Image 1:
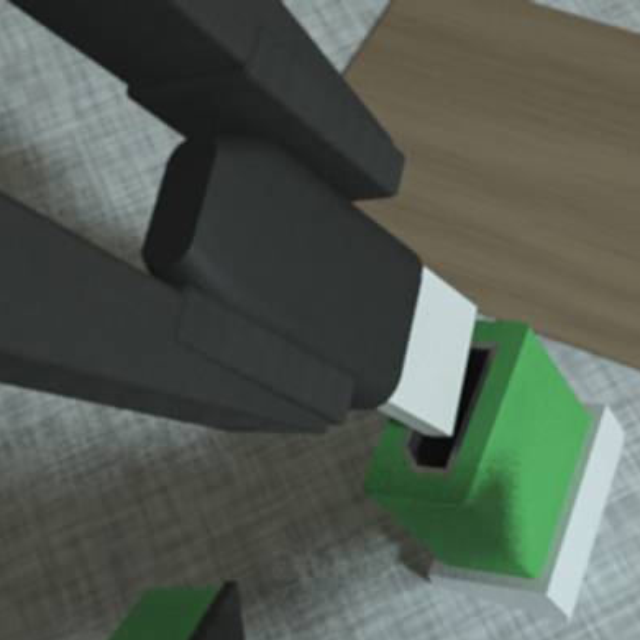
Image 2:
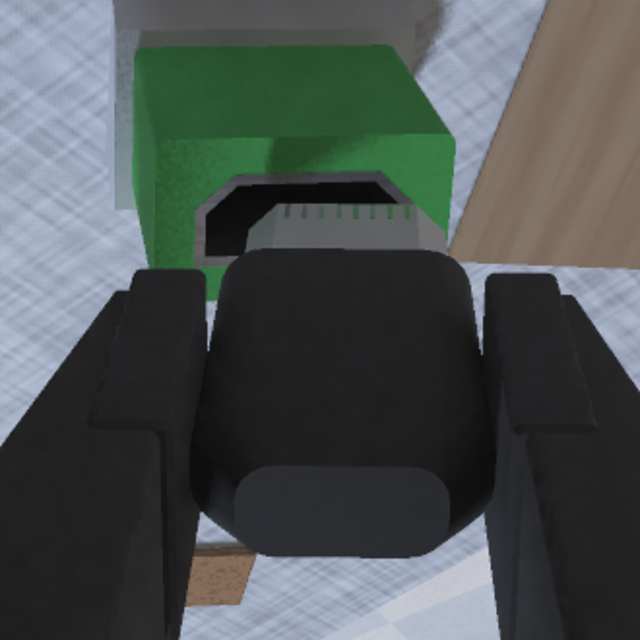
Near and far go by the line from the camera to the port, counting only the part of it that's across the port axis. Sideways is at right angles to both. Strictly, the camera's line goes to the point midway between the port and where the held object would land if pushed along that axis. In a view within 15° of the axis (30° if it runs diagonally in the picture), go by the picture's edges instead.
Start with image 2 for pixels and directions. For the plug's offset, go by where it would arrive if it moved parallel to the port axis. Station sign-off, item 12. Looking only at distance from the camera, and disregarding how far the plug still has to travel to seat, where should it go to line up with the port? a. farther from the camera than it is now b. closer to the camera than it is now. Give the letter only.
b
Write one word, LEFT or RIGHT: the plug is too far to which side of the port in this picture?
RIGHT
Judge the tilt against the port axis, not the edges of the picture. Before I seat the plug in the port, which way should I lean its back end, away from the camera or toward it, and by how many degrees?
Away from the camera, by 8 degrees.
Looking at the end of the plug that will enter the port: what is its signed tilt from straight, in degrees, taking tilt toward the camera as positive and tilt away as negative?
-8°
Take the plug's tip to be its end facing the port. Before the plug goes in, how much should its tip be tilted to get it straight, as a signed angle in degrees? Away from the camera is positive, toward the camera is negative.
-8°
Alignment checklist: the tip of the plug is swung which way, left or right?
right
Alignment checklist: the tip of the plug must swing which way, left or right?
left
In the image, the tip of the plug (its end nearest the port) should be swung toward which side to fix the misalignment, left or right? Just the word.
left
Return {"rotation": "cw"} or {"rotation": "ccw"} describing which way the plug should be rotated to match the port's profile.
{"rotation": "cw"}
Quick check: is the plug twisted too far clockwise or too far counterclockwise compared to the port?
counterclockwise
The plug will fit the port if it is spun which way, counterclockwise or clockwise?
clockwise
